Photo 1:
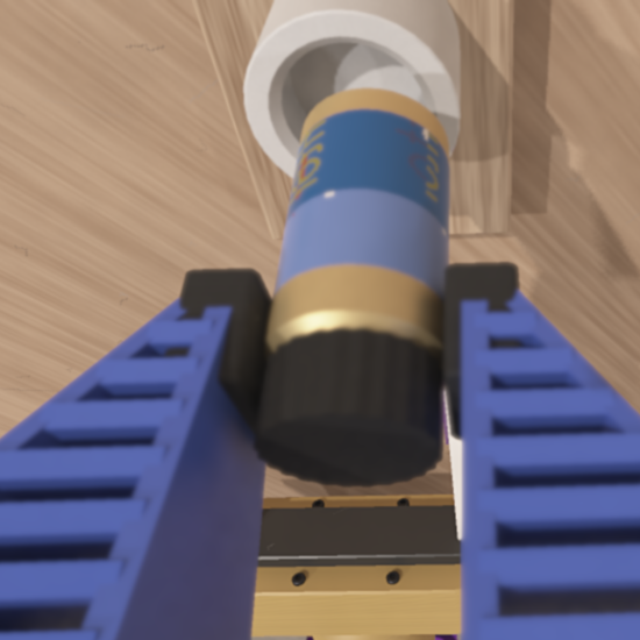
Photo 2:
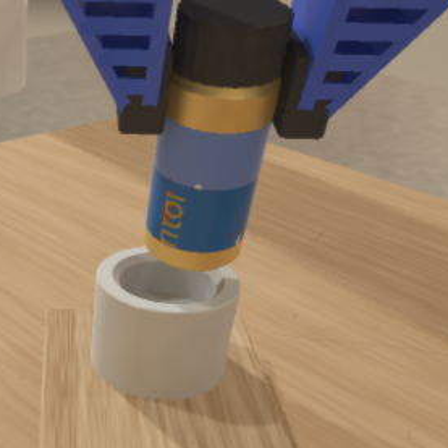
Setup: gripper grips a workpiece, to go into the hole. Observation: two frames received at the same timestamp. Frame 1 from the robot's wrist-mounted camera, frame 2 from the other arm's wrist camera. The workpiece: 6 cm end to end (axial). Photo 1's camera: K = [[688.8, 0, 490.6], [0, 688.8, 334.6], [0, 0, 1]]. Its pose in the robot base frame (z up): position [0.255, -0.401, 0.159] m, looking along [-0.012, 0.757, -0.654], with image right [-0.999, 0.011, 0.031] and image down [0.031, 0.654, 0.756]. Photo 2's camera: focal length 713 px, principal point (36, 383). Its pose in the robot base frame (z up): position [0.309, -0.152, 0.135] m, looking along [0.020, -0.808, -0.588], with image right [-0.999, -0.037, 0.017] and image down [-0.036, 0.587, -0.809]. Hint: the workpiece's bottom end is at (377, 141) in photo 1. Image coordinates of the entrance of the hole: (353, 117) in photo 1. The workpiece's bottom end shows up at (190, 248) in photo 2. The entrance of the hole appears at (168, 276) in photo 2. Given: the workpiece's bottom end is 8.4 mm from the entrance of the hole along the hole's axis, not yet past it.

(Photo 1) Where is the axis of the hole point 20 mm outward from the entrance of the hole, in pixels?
(342, 183)

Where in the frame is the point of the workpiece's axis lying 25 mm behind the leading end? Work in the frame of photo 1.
(367, 249)

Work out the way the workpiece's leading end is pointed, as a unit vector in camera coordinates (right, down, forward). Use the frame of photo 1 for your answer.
[-0.03, -0.84, 0.54]

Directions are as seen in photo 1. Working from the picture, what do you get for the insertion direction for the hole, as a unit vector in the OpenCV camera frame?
[-0.03, -0.76, 0.65]

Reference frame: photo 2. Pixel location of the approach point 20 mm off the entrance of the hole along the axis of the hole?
(177, 207)

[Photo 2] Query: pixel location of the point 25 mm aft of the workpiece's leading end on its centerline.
(206, 161)

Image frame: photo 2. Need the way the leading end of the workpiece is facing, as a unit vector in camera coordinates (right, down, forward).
[-0.01, 0.72, 0.70]

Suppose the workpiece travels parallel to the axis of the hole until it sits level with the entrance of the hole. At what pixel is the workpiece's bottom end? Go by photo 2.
(186, 276)

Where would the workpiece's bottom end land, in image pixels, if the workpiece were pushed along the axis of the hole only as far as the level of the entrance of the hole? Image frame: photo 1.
(380, 115)

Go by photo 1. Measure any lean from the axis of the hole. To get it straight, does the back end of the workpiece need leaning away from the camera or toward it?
Toward the camera

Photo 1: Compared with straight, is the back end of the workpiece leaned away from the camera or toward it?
Away from the camera

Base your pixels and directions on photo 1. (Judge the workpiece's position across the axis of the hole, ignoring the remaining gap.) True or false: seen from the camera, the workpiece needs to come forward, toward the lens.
False

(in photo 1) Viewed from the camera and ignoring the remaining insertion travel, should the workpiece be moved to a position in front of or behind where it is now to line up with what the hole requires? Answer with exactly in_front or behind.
behind

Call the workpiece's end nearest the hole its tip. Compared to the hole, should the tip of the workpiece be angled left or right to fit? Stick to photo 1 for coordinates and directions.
Right.

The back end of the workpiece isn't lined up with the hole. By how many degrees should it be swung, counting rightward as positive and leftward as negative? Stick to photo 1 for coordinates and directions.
-2°

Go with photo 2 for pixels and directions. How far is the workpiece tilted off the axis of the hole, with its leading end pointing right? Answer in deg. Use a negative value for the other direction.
-1
